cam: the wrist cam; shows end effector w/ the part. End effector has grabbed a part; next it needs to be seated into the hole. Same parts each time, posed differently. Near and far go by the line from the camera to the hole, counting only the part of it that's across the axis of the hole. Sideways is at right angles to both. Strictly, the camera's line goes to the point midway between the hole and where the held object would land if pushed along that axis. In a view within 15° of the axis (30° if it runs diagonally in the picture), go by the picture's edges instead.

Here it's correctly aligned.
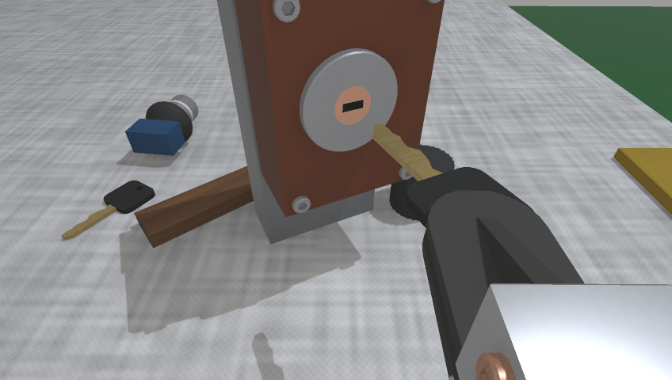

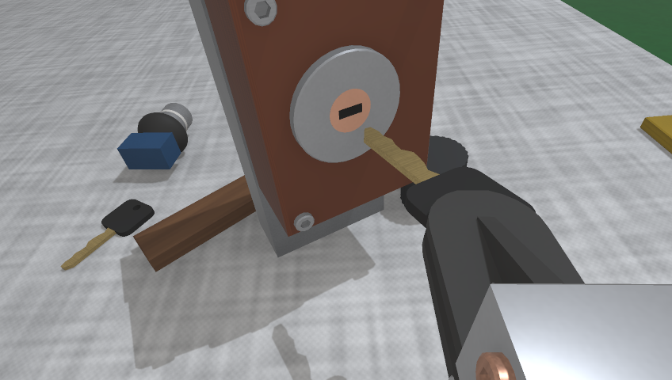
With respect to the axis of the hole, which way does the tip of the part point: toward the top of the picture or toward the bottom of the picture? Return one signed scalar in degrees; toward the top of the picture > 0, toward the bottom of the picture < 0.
-2
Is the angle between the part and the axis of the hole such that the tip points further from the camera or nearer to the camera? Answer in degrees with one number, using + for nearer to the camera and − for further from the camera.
2
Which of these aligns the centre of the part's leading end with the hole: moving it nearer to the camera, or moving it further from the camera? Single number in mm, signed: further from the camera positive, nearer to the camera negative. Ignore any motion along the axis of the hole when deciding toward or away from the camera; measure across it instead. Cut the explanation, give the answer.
-6.2
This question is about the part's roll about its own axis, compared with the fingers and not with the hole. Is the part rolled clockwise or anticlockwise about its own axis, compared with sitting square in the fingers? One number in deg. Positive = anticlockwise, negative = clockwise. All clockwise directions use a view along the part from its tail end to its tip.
0
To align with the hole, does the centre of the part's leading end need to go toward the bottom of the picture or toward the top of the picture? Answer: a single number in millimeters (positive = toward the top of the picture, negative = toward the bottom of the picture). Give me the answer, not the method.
1.1
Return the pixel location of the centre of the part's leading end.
[367, 131]

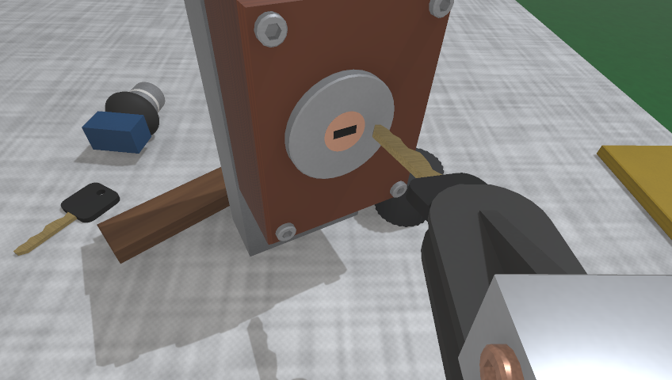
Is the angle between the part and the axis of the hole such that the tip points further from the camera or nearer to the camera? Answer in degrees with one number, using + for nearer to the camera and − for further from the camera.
-6
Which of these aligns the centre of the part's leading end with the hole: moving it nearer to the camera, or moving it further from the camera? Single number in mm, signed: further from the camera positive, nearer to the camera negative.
-6.3
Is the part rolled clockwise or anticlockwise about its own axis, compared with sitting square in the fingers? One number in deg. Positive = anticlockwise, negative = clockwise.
-12
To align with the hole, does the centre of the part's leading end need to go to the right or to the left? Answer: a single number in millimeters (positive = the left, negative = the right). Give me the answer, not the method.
6.7
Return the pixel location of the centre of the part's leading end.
[376, 127]

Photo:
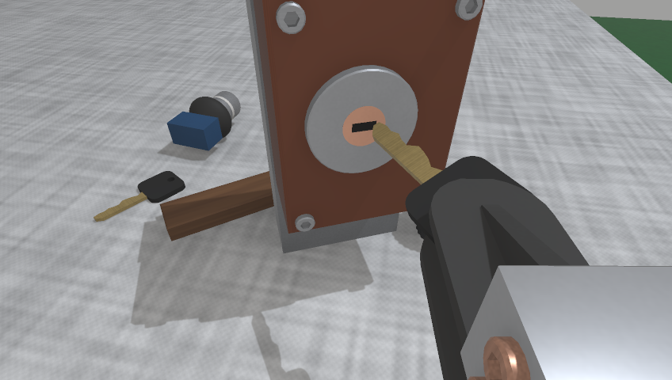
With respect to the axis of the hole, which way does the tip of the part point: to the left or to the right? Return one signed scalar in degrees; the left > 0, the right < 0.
9
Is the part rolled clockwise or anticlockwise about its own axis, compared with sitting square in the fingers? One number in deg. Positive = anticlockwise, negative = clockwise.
22
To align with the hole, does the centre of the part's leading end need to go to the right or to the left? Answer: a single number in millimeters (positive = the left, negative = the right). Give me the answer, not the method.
2.8
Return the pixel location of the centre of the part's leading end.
[377, 126]
